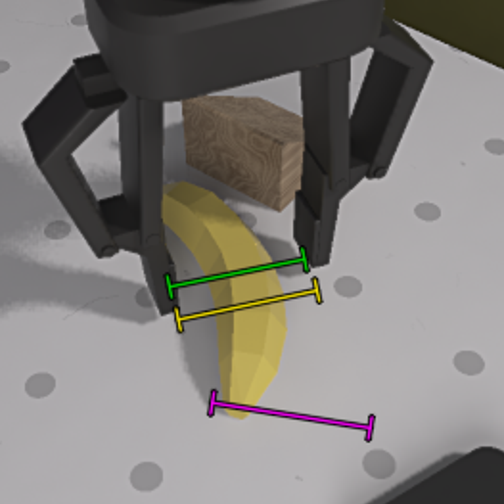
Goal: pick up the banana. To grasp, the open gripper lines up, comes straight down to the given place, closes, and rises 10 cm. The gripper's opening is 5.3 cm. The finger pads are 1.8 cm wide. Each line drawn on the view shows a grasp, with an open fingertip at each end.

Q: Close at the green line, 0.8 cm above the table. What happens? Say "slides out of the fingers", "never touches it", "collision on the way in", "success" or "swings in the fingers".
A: success
